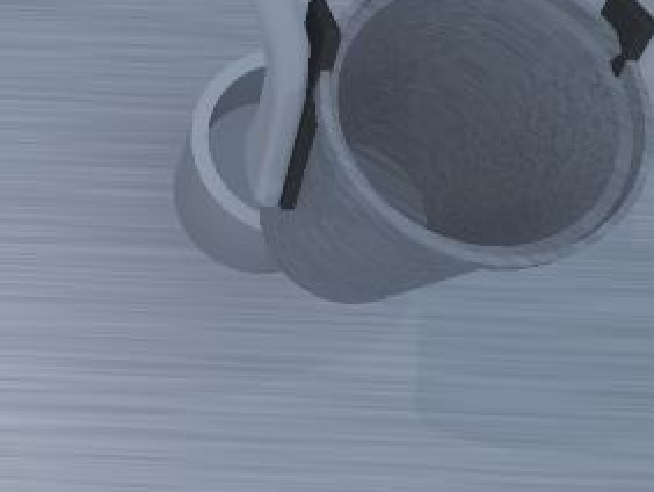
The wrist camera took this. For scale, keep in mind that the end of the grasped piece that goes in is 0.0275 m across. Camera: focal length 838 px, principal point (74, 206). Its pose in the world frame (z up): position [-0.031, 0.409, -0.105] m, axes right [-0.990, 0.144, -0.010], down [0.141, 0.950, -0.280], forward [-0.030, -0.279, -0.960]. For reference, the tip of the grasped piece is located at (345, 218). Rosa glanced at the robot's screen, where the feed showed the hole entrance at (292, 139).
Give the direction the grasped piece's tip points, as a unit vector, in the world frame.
[0.03, 0.00, -1.00]

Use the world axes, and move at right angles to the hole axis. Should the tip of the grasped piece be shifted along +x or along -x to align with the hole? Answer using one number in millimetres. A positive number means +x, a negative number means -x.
2.0

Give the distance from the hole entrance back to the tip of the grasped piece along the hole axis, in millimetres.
10.8 mm

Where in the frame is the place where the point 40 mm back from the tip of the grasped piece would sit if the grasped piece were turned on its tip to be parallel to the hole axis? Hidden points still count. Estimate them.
(450, 125)

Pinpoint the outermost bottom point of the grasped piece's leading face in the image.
(353, 304)

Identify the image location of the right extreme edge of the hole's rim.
(376, 139)

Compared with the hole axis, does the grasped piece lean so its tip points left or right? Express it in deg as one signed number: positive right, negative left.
-2

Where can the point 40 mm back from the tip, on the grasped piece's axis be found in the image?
(461, 122)

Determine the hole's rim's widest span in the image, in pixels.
171 px

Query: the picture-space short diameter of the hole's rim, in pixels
154 px

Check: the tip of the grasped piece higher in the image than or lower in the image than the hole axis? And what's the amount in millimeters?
Lower, 17.7 mm

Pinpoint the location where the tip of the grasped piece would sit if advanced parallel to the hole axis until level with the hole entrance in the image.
(326, 235)

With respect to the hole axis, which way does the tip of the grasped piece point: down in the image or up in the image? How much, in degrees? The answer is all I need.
Down, 1 degree

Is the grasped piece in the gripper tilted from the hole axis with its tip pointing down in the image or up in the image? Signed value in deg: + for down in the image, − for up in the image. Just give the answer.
1

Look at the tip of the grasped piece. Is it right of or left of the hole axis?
Right

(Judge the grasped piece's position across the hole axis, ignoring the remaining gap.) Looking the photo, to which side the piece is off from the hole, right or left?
Right

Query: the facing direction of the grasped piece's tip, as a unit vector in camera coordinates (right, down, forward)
[-0.02, 0.29, 0.96]

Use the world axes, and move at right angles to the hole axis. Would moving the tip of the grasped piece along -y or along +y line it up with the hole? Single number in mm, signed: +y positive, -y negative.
-18.1

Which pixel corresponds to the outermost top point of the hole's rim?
(286, 63)

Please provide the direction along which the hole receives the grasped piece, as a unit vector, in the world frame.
[0.00, 0.00, -1.00]

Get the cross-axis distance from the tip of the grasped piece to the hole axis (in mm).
18.2 mm
